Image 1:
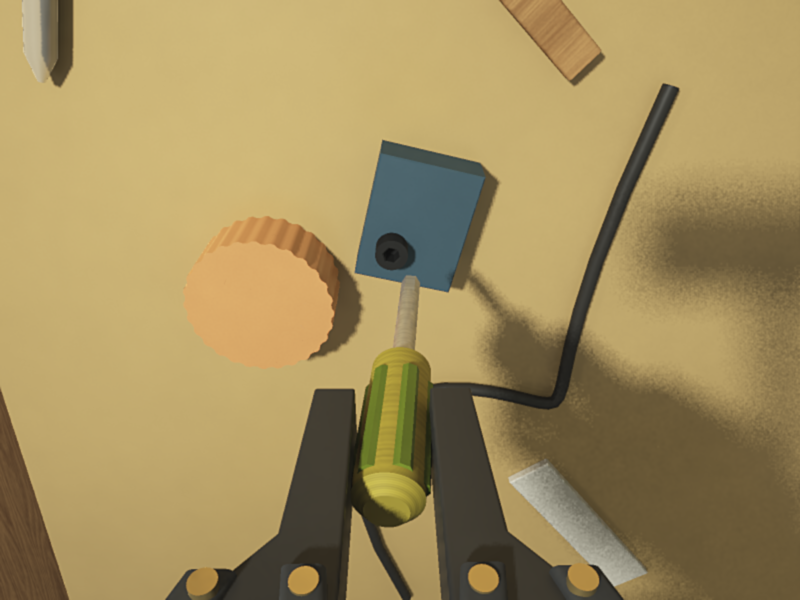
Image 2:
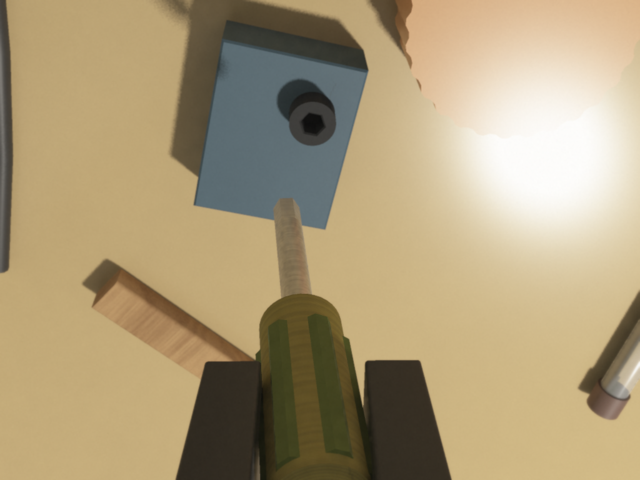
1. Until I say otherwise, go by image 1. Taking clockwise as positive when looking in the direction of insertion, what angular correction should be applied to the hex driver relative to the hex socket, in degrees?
13°

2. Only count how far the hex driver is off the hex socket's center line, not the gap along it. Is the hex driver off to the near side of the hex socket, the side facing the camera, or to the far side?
near

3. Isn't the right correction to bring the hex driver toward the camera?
No

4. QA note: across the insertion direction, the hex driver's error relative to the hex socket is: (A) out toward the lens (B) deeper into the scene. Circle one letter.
A

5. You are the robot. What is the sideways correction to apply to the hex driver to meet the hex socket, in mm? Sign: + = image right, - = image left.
-6.9 mm

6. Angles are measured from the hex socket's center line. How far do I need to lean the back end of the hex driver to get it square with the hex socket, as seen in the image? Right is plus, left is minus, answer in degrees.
4°
